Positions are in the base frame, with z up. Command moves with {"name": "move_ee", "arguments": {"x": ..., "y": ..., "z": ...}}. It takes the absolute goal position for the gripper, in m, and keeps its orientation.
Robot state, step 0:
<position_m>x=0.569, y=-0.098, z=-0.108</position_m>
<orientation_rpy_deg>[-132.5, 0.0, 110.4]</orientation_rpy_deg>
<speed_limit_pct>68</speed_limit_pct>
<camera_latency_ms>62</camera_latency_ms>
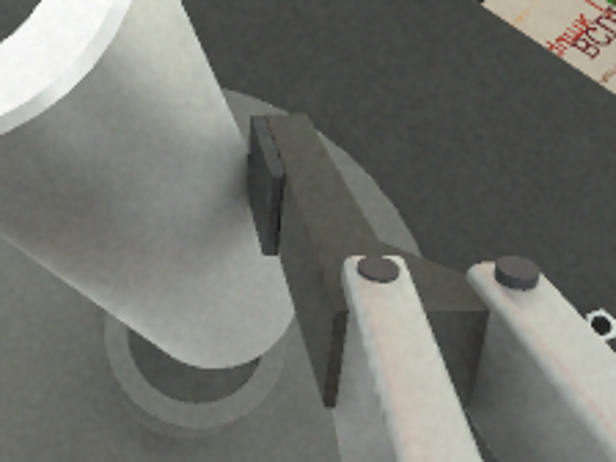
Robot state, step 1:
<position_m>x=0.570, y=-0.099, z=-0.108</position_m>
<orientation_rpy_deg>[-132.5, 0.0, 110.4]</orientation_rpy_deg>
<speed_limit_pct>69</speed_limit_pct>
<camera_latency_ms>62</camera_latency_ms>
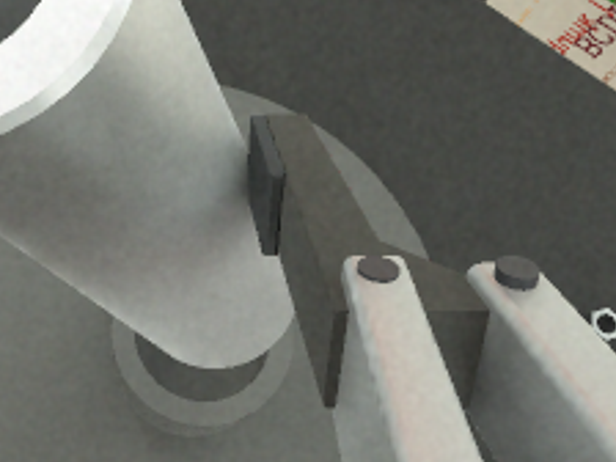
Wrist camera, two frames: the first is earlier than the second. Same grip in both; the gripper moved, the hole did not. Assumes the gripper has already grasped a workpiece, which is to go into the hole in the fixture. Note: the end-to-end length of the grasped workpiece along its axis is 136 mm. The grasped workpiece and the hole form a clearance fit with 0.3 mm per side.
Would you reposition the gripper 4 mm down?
{"name": "move_ee", "arguments": {"x": 0.570, "y": -0.099, "z": -0.112}}

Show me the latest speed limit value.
69%

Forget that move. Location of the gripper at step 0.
x=0.569, y=-0.098, z=-0.108
